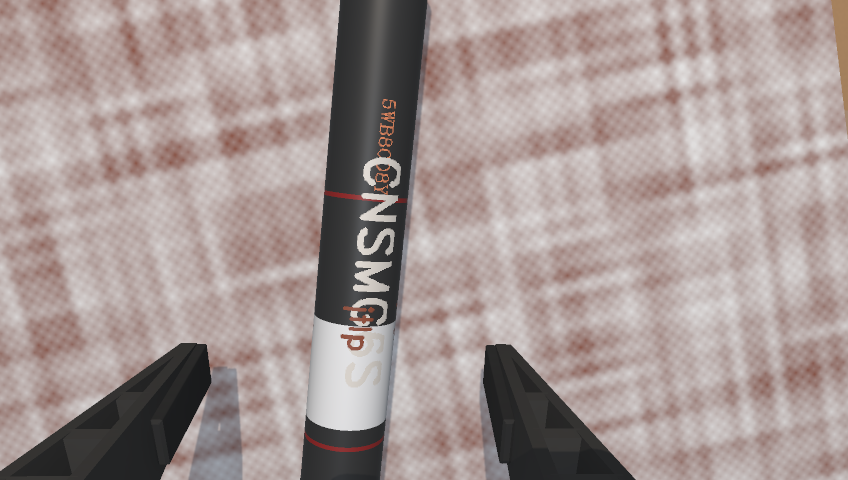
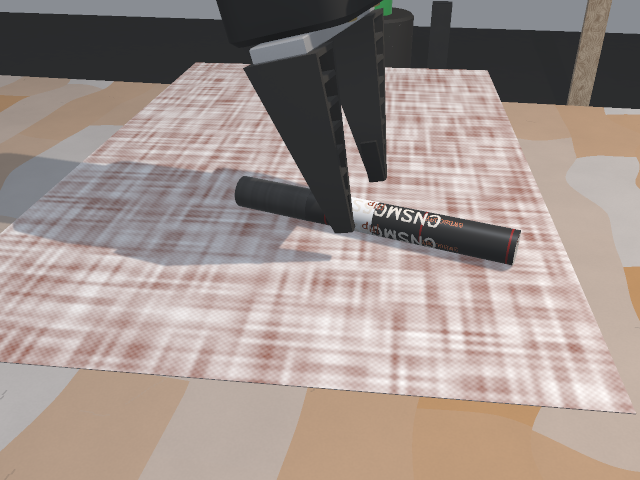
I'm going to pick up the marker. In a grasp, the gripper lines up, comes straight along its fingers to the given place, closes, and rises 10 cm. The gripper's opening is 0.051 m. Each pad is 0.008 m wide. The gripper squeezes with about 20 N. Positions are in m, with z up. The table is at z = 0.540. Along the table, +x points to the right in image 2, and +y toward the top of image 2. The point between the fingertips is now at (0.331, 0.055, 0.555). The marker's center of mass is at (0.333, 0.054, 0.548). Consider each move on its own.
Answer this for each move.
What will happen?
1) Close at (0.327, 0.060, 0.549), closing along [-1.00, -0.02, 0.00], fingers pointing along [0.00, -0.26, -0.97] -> A finger hits the marker on the way in.
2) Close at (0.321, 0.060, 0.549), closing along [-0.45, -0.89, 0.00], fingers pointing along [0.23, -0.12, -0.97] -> It's held firmly, and lifts cleanly.
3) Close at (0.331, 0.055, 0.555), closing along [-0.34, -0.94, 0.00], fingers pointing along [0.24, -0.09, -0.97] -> It slips out of the fingers as they lift.
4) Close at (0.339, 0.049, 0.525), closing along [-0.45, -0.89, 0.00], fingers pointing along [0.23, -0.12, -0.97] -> A finger hits the table on the way in.
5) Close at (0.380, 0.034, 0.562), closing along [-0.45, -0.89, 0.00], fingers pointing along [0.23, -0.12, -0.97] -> The fingers miss it, and close on air.
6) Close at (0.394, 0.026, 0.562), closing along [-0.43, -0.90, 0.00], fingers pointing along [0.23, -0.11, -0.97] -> The fingers miss it, and close on air.
